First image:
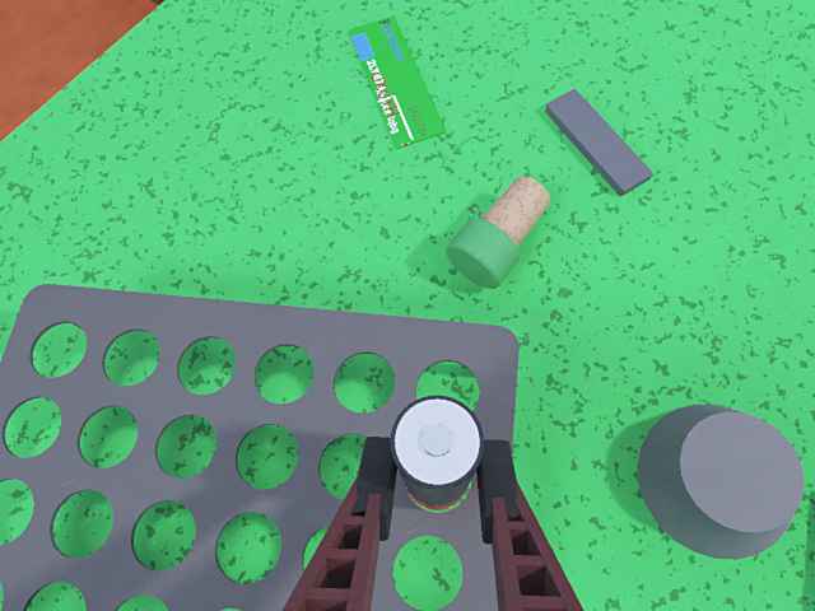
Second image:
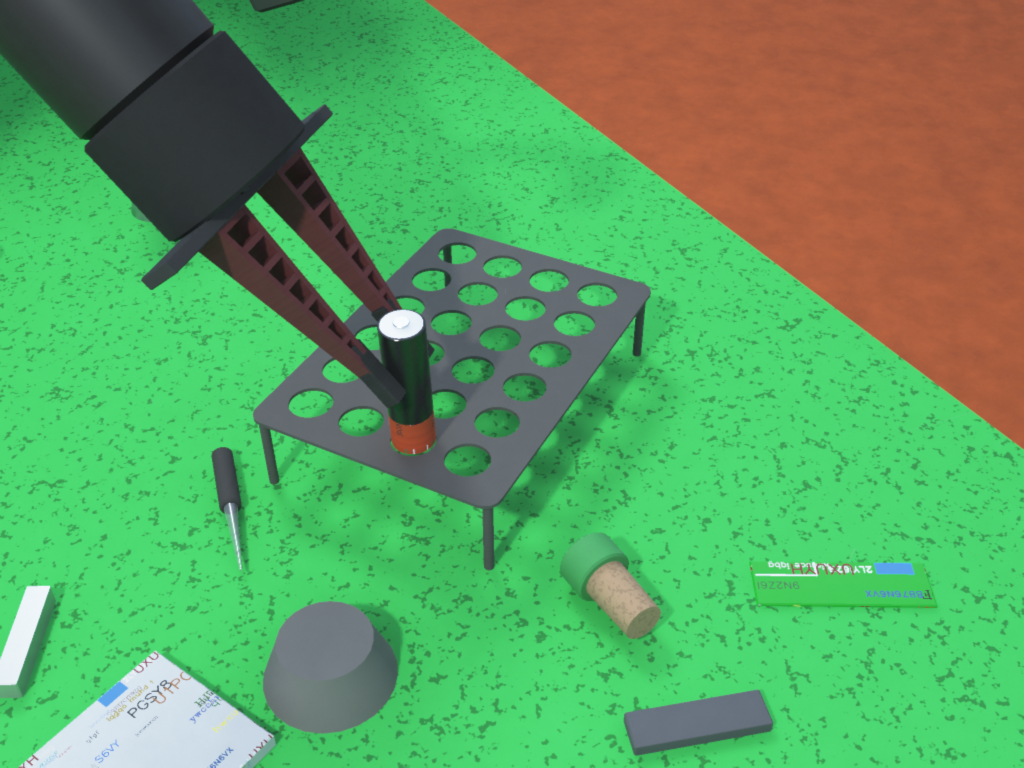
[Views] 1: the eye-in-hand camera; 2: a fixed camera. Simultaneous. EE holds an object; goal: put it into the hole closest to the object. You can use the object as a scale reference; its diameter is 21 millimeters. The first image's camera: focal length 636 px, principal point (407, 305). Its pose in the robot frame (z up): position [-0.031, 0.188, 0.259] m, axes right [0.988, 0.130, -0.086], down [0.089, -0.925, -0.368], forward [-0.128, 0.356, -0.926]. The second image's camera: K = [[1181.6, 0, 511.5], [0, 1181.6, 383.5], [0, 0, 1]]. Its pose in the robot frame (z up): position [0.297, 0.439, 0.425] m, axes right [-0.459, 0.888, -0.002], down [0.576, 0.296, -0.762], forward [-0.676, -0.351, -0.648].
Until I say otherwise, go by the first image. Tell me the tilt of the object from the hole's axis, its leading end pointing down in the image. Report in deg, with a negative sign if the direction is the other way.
0

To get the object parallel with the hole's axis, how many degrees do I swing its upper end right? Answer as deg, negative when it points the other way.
-3
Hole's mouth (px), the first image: (437, 477)
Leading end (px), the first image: (436, 476)
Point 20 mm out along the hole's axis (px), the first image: (434, 469)
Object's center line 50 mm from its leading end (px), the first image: (436, 454)
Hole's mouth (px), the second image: (413, 439)
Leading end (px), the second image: (413, 438)
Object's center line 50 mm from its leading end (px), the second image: (405, 358)
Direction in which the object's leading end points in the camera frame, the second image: [0.02, 0.73, 0.68]
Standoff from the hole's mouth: 0.6 mm
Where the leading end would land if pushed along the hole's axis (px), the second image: (413, 439)
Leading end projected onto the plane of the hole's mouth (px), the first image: (436, 477)

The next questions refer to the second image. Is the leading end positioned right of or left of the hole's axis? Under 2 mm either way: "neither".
neither
